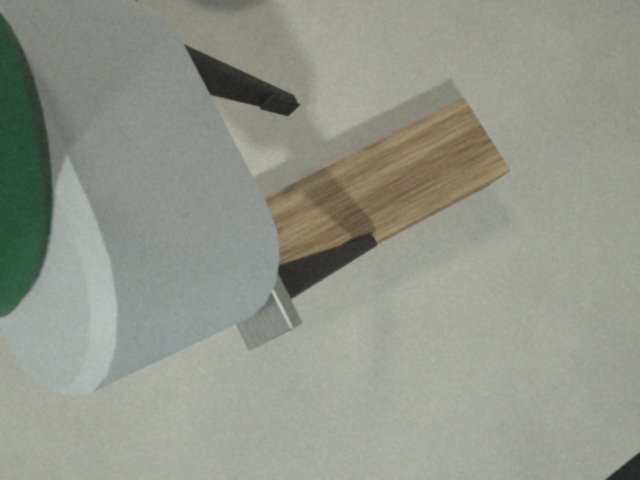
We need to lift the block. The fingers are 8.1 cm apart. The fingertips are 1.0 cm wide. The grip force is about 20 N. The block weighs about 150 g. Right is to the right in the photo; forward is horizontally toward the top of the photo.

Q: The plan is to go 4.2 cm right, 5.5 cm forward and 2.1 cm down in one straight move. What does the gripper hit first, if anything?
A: The block
